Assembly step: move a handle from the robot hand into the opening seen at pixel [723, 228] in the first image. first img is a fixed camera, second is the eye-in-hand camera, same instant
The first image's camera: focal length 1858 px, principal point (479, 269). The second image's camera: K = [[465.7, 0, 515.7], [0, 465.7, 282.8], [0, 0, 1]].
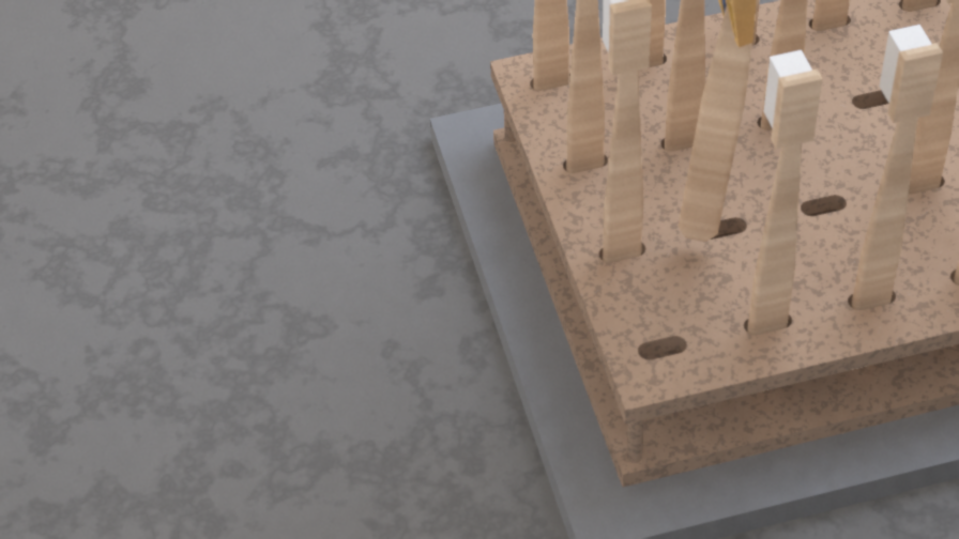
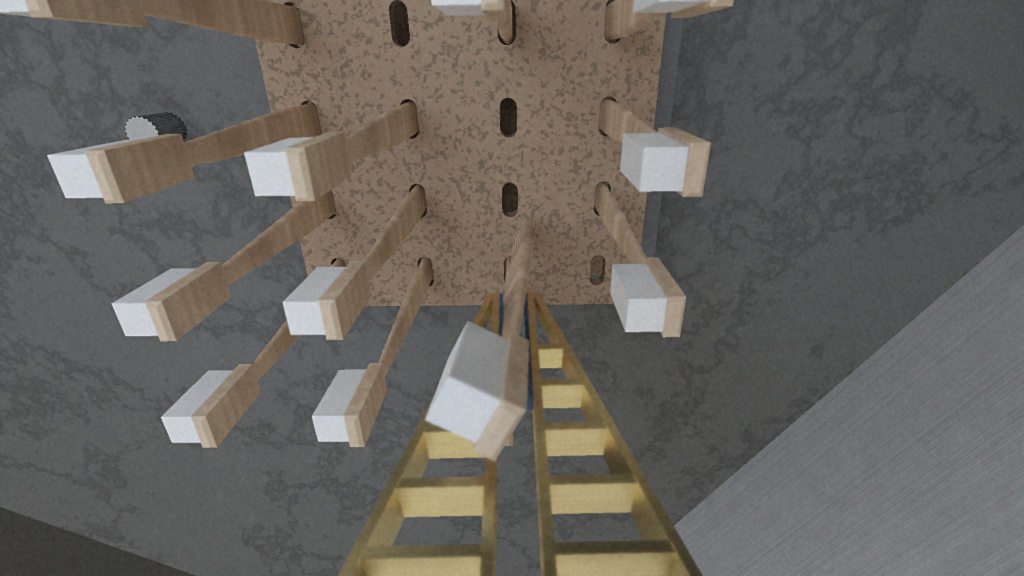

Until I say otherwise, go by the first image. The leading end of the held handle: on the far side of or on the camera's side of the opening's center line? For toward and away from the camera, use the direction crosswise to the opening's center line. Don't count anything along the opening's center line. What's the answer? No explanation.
Camera's side

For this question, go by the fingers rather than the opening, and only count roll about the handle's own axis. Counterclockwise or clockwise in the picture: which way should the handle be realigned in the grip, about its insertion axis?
counterclockwise

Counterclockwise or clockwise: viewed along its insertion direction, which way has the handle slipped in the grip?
It has slipped clockwise in the grip.

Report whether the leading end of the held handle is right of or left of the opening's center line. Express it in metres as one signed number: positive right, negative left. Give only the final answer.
-0.0085

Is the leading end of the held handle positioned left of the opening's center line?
Yes

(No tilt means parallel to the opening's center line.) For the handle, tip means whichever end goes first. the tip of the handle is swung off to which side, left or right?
left

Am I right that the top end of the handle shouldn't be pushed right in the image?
Yes

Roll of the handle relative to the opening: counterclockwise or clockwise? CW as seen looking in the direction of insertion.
Clockwise

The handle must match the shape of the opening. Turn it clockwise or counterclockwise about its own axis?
Counterclockwise

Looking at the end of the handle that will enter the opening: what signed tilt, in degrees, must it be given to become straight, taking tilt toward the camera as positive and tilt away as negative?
-4°

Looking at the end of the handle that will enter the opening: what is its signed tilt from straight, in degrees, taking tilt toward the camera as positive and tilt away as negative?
4°

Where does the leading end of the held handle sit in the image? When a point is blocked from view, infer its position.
(696, 237)

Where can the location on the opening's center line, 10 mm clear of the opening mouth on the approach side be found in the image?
(725, 207)

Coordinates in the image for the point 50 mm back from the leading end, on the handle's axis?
(719, 121)

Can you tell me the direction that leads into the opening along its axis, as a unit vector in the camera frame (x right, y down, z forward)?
[0.04, 0.64, 0.77]

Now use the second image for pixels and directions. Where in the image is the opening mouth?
(509, 200)

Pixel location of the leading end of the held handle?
(524, 229)

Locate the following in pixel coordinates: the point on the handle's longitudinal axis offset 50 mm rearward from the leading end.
(520, 262)

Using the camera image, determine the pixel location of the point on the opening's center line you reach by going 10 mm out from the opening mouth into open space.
(509, 206)

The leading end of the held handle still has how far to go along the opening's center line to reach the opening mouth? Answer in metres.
0.0062 m

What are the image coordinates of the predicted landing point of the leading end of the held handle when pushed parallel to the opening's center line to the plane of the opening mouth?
(523, 225)

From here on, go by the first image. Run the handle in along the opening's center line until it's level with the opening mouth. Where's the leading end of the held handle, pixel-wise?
(695, 249)
